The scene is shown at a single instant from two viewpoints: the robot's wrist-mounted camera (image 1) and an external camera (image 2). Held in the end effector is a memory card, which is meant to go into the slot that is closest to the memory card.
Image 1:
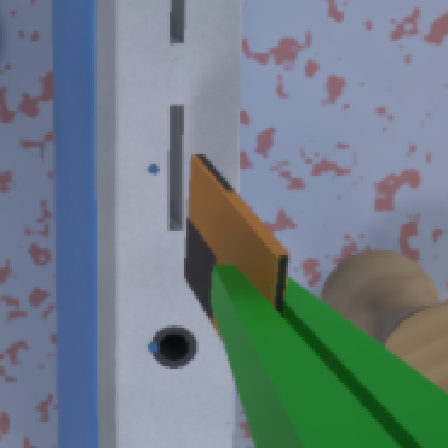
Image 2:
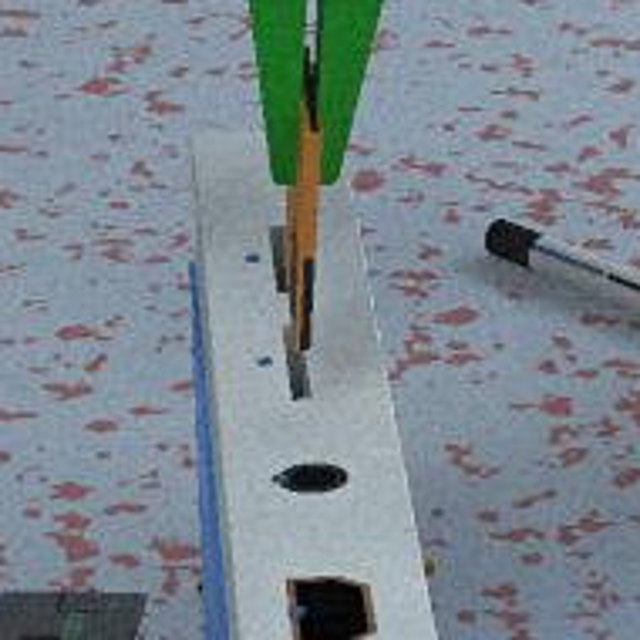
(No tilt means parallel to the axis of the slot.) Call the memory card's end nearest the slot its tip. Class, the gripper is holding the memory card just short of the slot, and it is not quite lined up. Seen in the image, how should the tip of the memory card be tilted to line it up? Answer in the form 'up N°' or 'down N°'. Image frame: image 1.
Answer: down 8°

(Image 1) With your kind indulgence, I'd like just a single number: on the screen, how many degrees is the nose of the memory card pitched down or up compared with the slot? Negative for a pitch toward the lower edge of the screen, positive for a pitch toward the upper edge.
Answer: +8°

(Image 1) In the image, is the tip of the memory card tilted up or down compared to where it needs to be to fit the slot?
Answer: up

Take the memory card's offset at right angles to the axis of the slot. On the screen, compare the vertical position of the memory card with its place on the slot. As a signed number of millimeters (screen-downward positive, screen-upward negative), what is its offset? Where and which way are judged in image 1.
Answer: +5.2 mm

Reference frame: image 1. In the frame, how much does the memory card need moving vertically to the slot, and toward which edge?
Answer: 5.2 mm, toward the top edge

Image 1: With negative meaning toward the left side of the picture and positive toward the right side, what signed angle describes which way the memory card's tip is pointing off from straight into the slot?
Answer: -4°

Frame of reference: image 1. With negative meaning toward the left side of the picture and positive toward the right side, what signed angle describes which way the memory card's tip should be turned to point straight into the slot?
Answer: +4°

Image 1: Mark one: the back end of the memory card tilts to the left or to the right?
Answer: right
